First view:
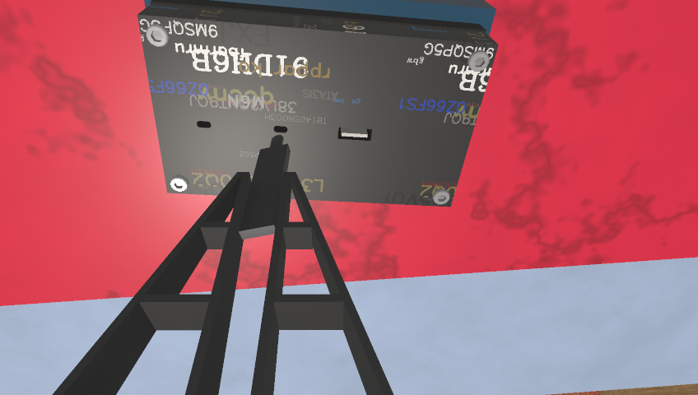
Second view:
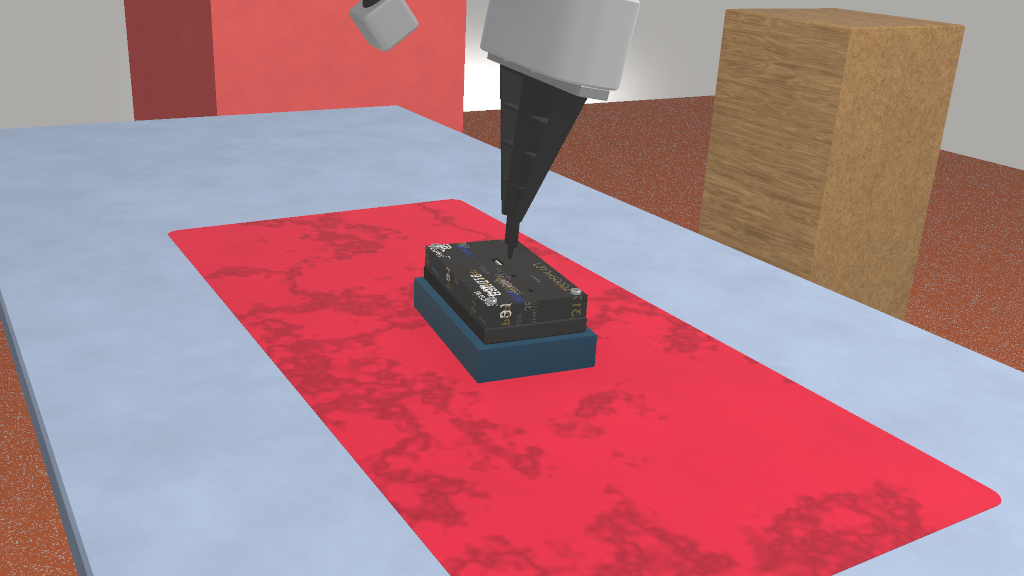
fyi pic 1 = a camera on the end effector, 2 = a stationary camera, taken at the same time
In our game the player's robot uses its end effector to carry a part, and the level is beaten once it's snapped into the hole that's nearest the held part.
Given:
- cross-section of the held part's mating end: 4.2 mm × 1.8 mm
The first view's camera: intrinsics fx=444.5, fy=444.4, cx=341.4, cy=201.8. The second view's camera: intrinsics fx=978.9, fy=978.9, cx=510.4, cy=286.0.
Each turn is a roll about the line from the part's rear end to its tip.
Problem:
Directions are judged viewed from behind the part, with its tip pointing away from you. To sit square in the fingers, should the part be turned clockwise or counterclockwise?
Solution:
Clockwise

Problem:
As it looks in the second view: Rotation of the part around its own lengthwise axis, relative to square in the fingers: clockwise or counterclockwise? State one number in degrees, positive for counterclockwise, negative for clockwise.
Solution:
13

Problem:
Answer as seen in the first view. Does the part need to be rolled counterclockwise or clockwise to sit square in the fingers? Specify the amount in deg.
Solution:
13° clockwise

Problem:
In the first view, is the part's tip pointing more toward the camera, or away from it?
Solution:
Away
